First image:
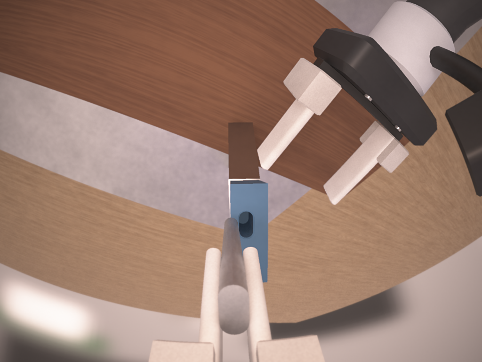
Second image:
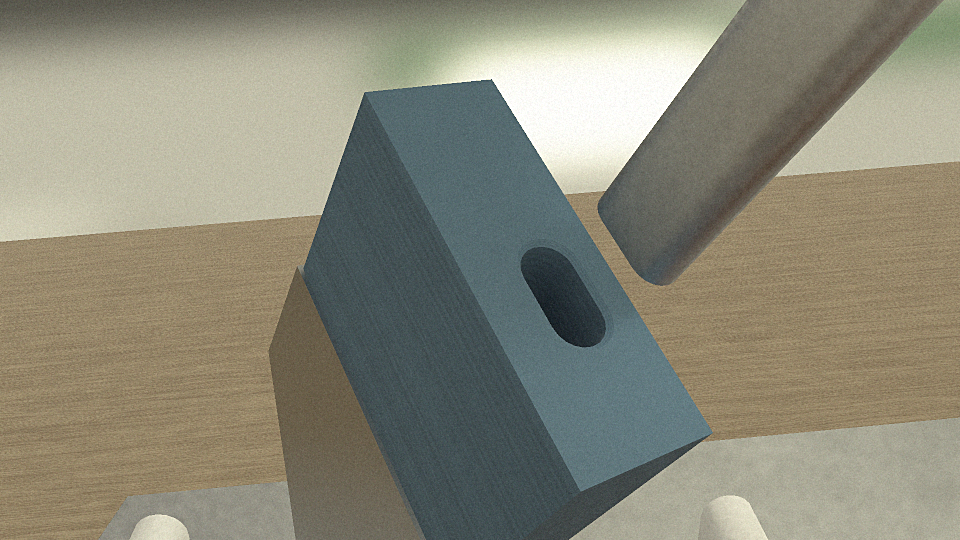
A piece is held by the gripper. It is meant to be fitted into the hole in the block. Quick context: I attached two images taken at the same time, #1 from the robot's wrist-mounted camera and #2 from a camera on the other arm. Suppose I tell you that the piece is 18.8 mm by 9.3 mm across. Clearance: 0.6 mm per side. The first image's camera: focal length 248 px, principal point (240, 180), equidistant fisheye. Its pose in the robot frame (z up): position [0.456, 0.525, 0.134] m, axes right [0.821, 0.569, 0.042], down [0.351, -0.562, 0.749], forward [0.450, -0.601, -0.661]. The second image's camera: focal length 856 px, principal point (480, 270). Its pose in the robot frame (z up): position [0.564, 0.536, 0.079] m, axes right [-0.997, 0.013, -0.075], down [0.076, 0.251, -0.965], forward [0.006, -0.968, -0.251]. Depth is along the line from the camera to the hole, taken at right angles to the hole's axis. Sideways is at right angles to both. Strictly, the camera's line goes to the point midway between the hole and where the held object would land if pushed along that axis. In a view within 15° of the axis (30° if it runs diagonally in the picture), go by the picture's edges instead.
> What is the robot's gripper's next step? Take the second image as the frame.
Shift the piece 4 mm left and 11 mm to the near side. Then push it straight in.

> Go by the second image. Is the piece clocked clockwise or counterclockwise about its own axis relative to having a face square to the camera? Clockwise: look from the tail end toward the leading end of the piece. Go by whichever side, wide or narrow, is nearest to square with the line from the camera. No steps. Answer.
Clockwise
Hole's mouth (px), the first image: (246, 224)
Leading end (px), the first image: (231, 230)
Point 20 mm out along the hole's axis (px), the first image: (248, 231)
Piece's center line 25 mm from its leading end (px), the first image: (231, 241)
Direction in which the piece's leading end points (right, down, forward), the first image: [-0.04, -0.05, 1.00]
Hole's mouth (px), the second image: (565, 292)
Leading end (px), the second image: (637, 238)
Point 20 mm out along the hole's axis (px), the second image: (623, 219)
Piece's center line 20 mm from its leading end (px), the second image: (704, 158)
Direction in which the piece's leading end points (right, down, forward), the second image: [-0.35, 0.55, 0.76]
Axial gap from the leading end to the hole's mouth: 10 mm
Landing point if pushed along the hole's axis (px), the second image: (610, 270)
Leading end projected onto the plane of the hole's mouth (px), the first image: (231, 227)

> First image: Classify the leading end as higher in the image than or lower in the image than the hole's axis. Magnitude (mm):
2 mm lower
